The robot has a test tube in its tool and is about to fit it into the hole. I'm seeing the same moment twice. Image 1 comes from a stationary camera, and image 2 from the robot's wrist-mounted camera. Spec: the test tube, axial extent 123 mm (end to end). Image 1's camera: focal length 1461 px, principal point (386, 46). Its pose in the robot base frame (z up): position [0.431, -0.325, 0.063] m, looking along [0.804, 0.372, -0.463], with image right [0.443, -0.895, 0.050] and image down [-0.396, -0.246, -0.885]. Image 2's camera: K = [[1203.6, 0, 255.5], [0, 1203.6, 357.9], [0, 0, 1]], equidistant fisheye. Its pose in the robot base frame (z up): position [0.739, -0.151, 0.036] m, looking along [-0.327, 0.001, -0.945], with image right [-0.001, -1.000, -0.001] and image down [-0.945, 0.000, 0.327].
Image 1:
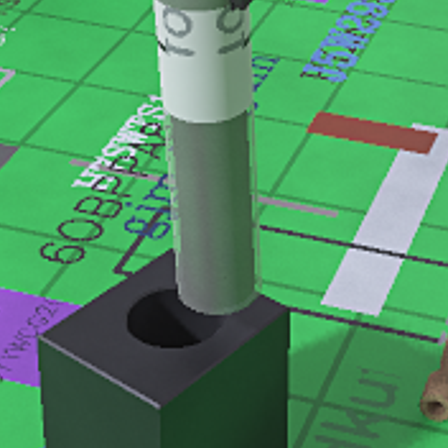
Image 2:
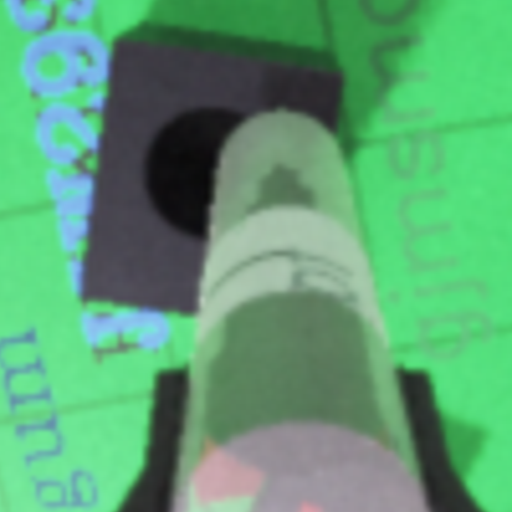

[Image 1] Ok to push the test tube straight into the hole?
Not yet. Swing the test tube's tail end 3 degrees right and 4 degrees farther from the camera, pivoting on its tip. Shift the test tube 12.3 mm left and 4.5 mm farther from the camera. Then guide it straight in.
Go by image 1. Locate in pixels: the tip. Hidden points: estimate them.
(220, 289)
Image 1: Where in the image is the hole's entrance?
(174, 315)
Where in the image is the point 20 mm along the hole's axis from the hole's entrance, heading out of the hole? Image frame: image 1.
(173, 255)
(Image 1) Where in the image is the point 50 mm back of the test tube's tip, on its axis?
(210, 135)
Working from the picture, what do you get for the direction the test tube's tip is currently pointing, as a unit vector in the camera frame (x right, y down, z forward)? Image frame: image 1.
[-0.01, 0.85, 0.52]
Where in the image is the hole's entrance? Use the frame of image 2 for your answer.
(213, 174)
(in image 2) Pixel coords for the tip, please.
(281, 170)
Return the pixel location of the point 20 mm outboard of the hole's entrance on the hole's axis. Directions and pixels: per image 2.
(208, 195)
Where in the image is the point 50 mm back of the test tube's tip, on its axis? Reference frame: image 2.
(286, 260)
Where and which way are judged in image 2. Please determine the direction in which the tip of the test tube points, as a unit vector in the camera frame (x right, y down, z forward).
[0.01, -0.40, 0.92]
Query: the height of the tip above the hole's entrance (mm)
11.8 mm
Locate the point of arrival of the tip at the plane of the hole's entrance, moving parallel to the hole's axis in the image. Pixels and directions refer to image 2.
(280, 159)
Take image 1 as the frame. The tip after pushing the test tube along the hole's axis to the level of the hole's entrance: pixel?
(220, 324)
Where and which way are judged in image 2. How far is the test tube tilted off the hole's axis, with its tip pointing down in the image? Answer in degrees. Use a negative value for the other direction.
-5
